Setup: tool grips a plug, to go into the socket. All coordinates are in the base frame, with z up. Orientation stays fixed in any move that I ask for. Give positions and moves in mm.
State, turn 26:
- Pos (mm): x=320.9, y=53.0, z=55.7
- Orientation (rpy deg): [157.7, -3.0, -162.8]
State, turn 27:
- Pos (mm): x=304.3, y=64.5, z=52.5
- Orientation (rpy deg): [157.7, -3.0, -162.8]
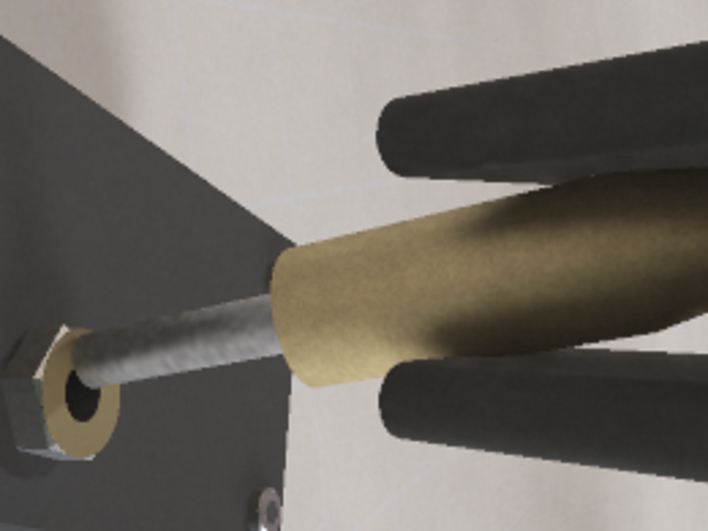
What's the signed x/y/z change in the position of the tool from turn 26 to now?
x=-16.6, y=11.5, z=-3.2
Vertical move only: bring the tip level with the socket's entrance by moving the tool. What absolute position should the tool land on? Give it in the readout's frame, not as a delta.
x=304.3, y=64.5, z=52.2
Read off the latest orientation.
[157.7, -3.0, -162.8]
